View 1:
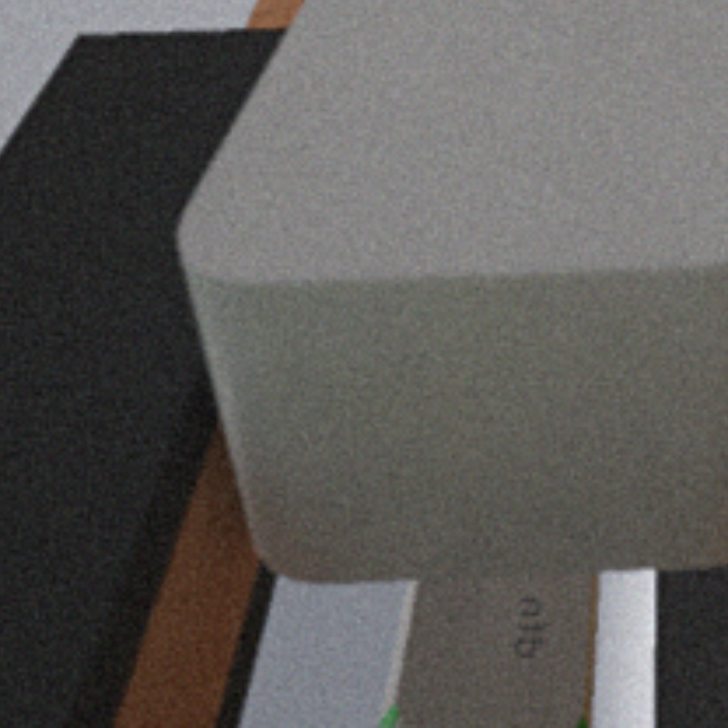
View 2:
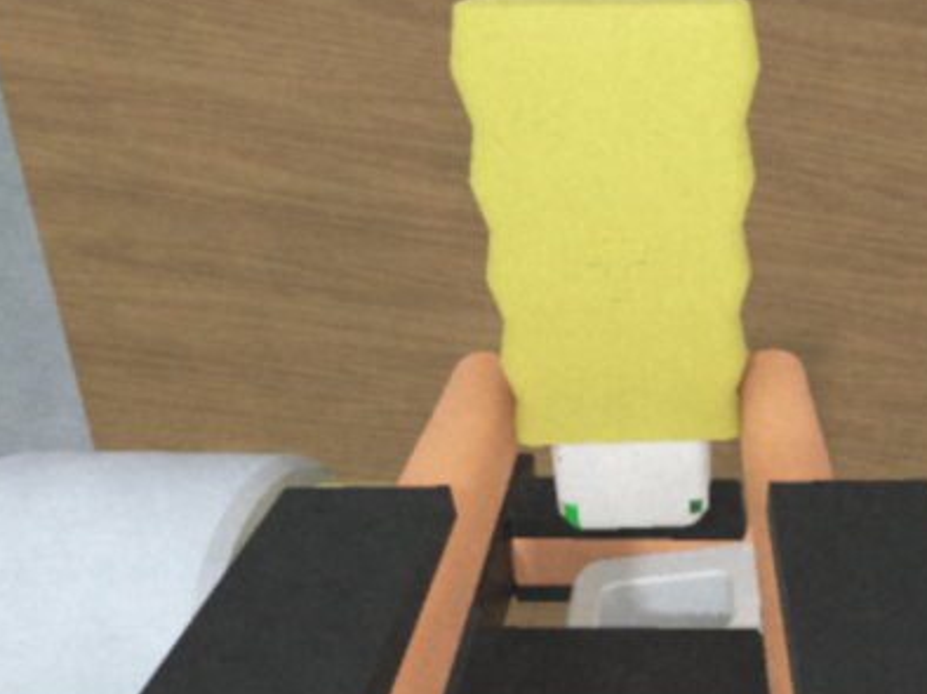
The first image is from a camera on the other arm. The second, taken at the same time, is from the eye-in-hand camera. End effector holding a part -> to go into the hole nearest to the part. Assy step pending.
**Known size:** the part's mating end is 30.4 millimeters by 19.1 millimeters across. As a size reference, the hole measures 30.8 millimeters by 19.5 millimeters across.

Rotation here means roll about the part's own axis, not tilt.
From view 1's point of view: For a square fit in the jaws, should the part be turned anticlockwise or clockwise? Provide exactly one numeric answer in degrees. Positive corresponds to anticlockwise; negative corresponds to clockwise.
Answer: 2
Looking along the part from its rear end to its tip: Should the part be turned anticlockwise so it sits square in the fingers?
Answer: No
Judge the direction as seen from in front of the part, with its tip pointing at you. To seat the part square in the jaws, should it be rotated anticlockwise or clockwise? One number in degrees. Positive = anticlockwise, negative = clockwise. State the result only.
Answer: 2
